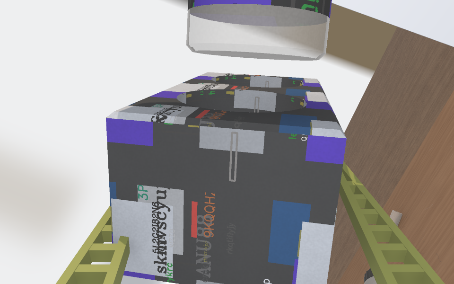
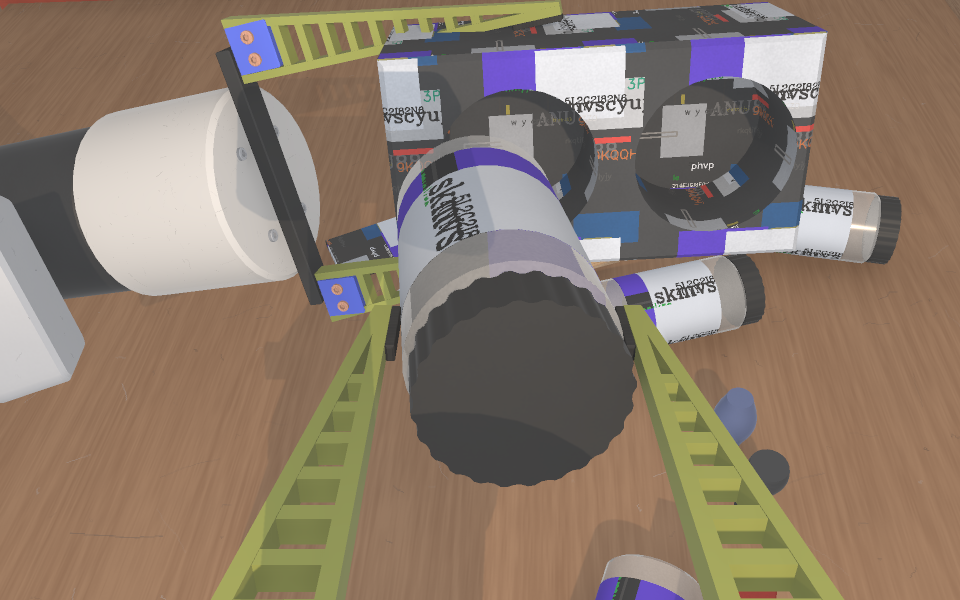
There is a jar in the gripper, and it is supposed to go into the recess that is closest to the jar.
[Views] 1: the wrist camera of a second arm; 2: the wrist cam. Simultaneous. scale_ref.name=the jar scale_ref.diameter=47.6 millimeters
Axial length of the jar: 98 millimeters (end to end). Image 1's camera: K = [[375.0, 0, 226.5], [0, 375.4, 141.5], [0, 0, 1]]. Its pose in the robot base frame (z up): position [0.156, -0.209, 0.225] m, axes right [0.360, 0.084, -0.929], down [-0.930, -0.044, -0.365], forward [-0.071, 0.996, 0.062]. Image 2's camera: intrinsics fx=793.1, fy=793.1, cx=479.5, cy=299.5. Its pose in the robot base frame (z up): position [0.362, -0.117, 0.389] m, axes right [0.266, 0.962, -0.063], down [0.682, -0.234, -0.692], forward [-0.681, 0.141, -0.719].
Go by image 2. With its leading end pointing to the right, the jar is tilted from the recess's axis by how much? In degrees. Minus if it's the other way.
-6
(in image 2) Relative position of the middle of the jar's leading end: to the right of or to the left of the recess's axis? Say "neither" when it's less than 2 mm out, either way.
left
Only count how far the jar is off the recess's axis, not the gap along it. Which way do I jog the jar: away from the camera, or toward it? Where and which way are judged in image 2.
toward
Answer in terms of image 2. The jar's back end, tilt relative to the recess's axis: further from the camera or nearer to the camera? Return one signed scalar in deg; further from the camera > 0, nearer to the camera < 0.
0
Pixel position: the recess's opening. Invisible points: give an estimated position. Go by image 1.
x=241, y=98
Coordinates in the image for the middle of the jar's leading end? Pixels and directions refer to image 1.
x=254, y=55
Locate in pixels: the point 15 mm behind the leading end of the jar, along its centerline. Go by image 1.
x=258, y=10
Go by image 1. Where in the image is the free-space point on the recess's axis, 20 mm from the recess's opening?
x=244, y=47
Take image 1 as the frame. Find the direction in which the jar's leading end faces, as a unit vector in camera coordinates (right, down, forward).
[-0.07, 0.98, 0.18]
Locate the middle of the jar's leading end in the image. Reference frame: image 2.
x=474, y=209
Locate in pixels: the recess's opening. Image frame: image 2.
x=518, y=169
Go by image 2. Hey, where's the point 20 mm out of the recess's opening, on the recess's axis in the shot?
x=521, y=191
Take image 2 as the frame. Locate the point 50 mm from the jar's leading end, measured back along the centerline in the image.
x=494, y=285
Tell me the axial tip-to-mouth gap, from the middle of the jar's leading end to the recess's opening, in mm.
17.8 mm
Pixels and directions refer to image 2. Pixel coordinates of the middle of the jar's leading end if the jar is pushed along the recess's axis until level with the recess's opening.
x=475, y=188
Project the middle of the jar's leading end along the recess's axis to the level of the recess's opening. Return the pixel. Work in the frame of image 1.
x=251, y=106
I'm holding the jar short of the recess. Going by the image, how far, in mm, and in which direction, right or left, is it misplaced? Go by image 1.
4.0 mm, right
